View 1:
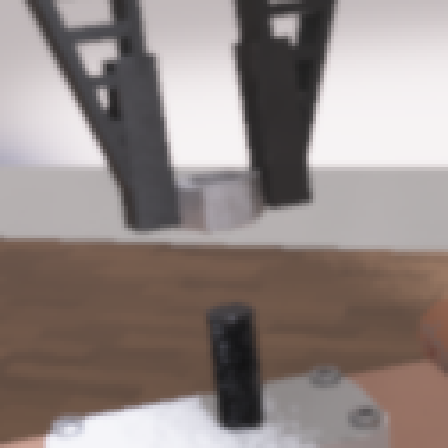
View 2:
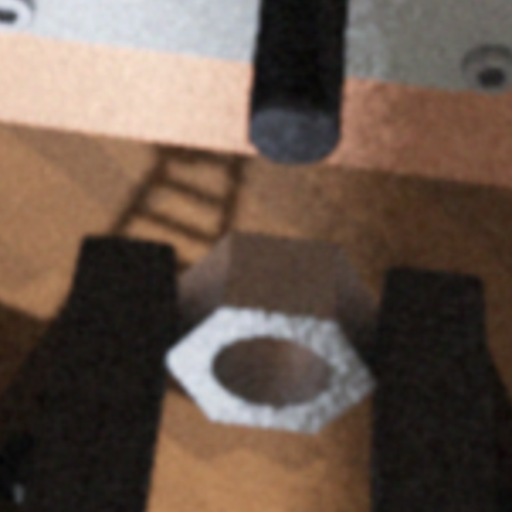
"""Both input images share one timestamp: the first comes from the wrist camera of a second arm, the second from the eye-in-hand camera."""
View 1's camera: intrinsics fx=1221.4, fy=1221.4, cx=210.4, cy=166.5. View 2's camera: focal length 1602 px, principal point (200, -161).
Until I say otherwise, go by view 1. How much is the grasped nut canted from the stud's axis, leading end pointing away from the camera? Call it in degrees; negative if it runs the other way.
-1.5

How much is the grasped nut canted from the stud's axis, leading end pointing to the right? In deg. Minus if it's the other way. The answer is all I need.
0.6
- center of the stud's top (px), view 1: (230, 310)
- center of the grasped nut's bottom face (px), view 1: (219, 221)
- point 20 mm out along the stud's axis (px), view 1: (219, 212)
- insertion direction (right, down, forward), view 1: [0.10, 0.97, 0.20]
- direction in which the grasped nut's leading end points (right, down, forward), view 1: [0.11, 0.98, 0.18]
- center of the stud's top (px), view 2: (292, 135)
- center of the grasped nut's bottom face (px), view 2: (277, 291)
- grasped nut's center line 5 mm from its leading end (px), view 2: (273, 338)
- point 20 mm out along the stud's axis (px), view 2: (278, 307)
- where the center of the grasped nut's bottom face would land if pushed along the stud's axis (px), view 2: (291, 135)
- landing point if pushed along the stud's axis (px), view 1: (229, 310)

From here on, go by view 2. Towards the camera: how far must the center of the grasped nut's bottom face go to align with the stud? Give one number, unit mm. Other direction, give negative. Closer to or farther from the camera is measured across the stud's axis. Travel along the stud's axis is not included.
0
